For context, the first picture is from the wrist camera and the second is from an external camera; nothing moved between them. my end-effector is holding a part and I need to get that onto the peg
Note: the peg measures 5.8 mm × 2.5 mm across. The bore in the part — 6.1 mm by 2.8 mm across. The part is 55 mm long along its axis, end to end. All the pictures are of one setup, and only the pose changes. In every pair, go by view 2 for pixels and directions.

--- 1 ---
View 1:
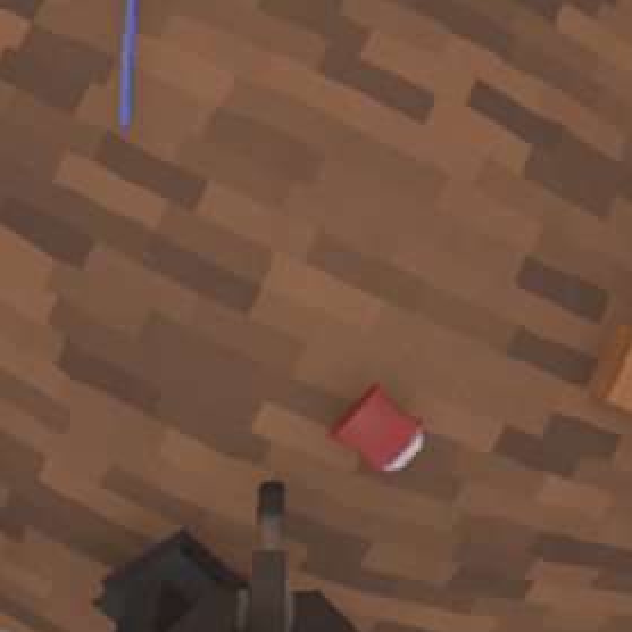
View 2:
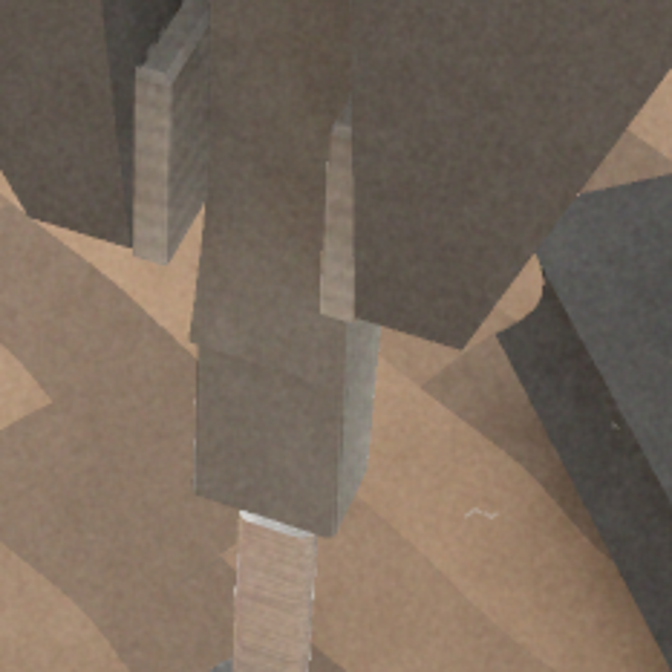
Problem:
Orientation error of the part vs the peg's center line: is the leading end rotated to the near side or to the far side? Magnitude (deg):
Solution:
0.0 degrees
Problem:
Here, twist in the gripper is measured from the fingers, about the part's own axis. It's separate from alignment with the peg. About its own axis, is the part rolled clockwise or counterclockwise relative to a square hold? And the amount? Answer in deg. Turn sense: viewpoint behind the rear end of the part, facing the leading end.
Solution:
0.0 degrees
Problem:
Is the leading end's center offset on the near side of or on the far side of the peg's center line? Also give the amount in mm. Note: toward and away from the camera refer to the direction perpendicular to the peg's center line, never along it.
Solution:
0 mm
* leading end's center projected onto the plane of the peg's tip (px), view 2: [278, 516]

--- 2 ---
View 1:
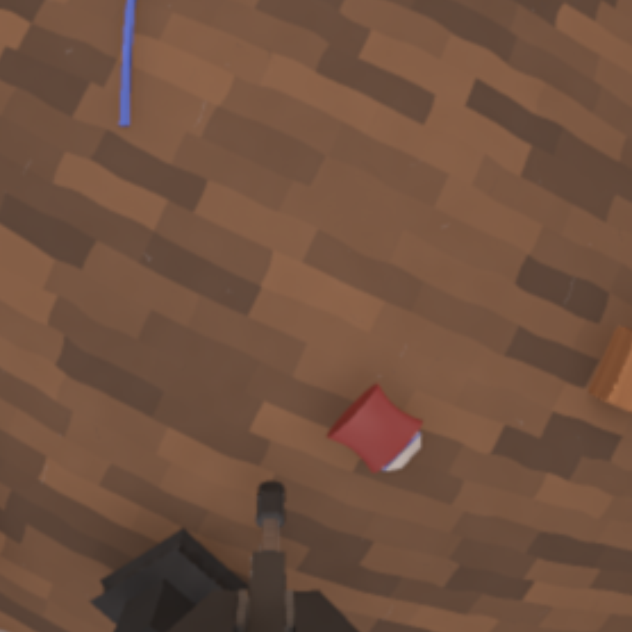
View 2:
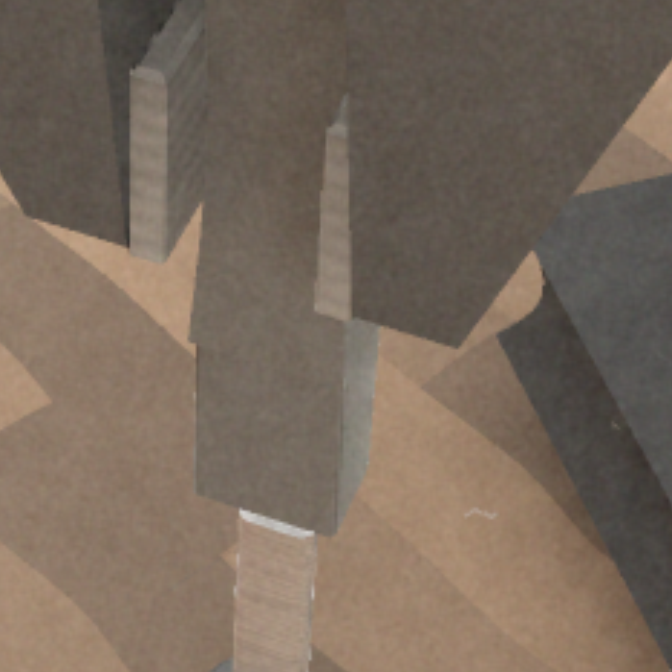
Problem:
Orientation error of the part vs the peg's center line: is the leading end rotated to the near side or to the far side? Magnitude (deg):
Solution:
0.0 degrees
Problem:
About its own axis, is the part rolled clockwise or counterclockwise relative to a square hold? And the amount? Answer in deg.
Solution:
0.0 degrees
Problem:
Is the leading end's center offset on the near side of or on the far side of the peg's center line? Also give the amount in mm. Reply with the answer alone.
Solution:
0 mm
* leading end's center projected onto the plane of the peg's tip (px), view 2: [278, 516]

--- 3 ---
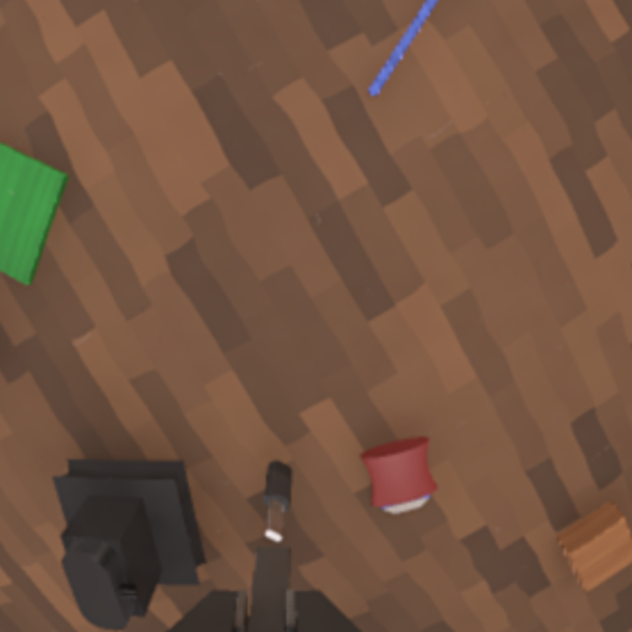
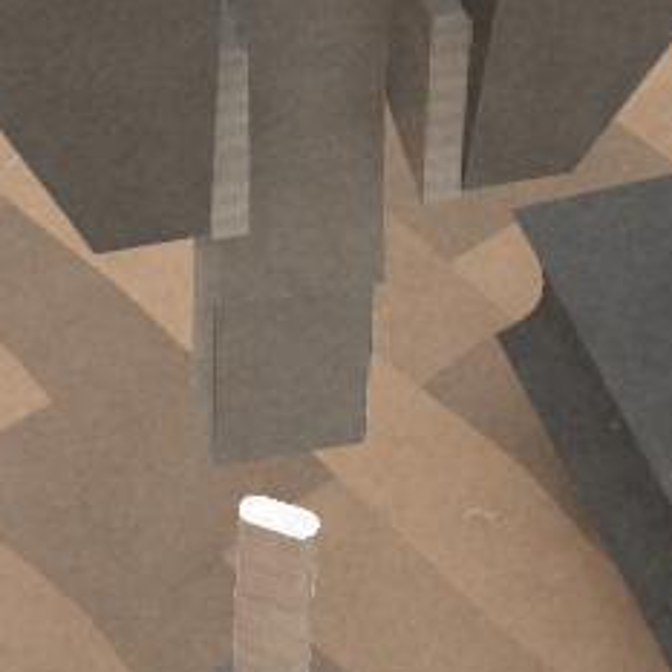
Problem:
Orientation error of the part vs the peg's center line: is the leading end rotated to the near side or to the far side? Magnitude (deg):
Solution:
near side, 0.4 degrees
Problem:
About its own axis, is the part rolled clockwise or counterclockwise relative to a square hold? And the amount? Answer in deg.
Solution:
counterclockwise, 0.1 degrees
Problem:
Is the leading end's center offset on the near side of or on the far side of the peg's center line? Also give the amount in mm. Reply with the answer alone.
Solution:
near side, 1 mm
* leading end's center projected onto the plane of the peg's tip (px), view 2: [271, 532]

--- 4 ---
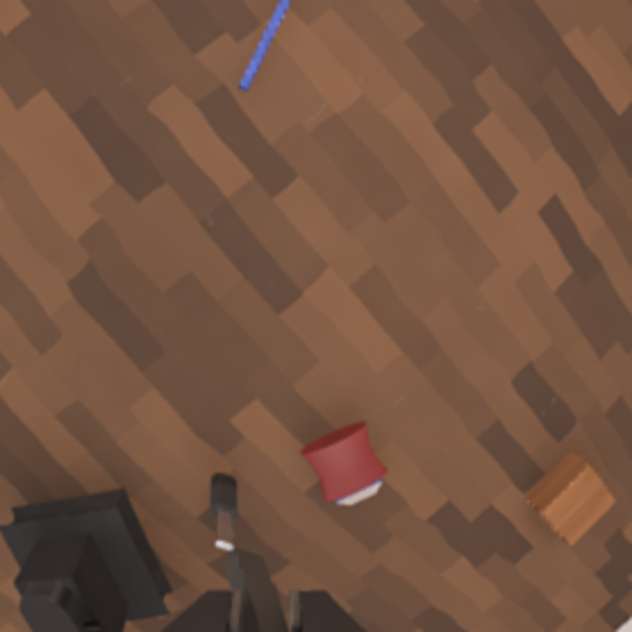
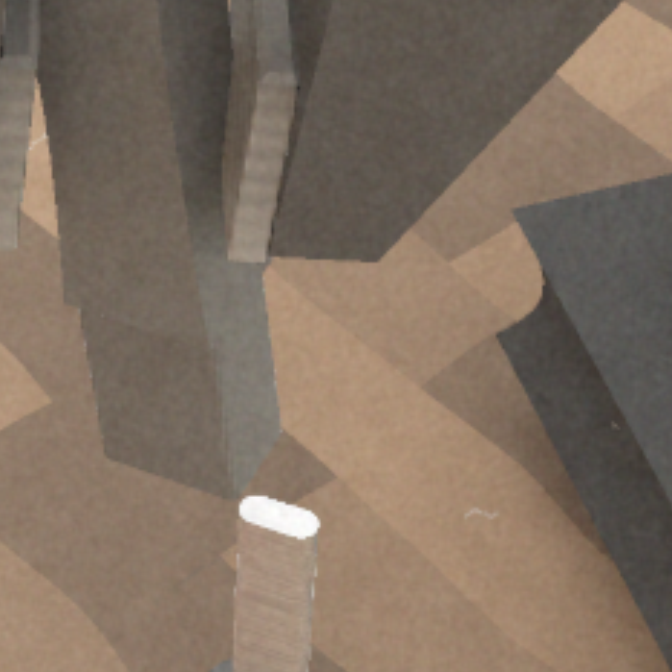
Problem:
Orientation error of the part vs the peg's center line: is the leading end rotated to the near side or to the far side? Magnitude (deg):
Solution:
near side, 0.2 degrees
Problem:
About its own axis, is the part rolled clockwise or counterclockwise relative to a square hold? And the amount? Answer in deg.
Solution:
clockwise, 30.5 degrees
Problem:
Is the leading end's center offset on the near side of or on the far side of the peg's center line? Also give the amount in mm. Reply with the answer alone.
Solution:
far side, 2 mm
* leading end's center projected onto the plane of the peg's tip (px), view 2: [192, 493]
